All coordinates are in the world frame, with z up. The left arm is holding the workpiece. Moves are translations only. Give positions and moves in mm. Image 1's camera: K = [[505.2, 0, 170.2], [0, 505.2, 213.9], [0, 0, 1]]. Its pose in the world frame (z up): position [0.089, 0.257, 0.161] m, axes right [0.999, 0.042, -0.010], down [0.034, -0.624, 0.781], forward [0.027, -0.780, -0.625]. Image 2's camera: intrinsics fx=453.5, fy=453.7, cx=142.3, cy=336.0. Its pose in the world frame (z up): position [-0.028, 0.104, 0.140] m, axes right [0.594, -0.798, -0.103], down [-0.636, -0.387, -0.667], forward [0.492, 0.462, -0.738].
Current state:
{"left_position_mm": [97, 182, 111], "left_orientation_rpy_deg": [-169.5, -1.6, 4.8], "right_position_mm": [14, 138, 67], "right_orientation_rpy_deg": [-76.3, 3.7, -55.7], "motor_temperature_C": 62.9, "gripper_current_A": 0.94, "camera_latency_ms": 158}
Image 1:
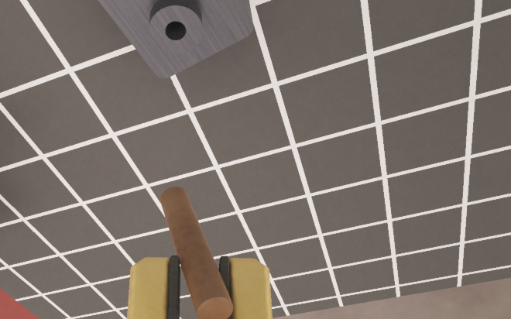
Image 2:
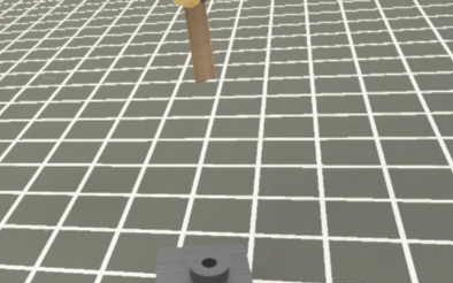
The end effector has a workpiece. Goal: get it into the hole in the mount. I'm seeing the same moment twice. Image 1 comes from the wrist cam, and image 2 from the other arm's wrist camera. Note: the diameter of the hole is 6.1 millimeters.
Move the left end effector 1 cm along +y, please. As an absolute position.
[97, 192, 111]
